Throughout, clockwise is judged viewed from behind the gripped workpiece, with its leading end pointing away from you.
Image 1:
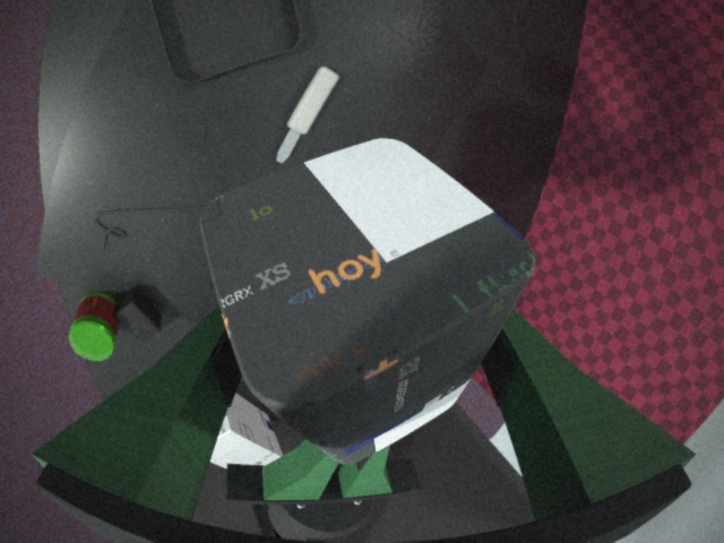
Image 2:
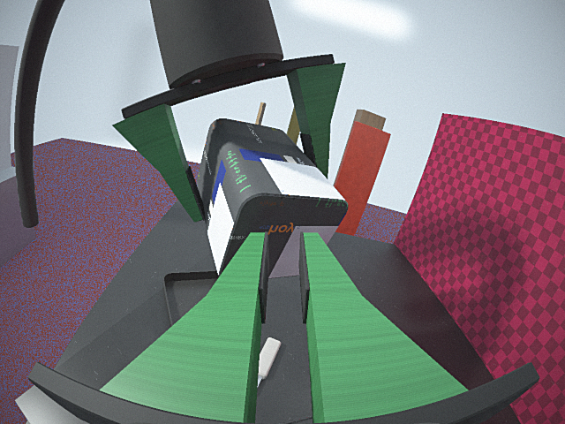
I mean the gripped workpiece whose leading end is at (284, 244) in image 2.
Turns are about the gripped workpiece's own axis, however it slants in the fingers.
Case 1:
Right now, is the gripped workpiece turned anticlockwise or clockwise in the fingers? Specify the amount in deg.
Anticlockwise, 29°
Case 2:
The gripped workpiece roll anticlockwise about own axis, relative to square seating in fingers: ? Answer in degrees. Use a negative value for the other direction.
29
